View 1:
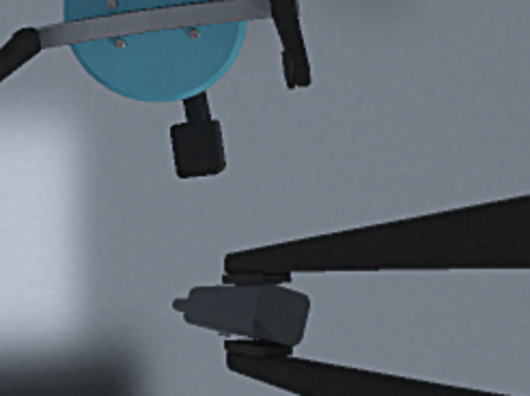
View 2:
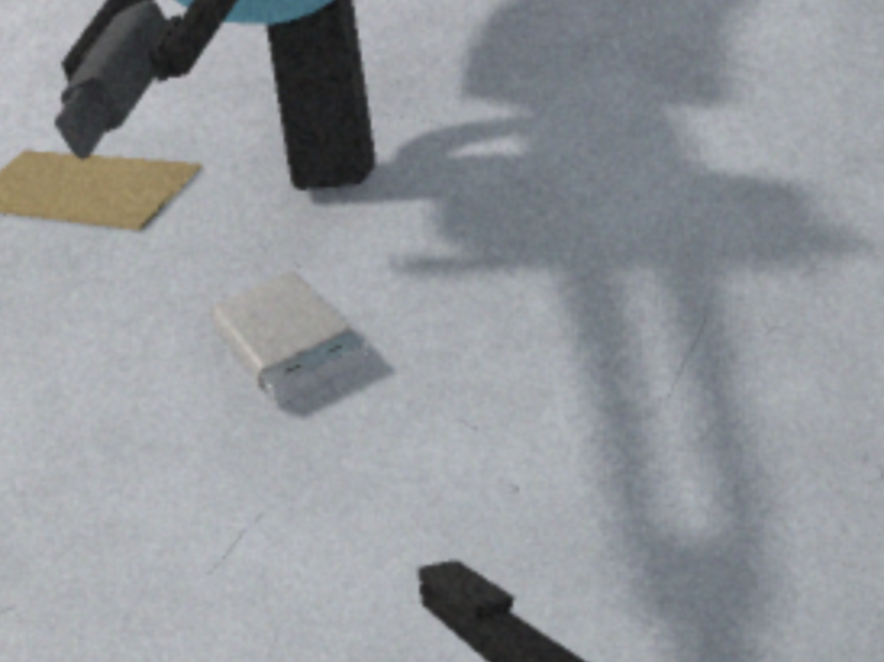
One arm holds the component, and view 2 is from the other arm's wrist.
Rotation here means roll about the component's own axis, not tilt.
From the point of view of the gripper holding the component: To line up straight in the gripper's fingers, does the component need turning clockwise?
No
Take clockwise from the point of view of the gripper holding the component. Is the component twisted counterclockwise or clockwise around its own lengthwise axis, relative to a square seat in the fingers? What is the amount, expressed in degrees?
17° clockwise
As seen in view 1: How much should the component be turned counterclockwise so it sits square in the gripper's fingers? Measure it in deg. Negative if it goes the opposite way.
17
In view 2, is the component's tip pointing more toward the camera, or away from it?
Toward
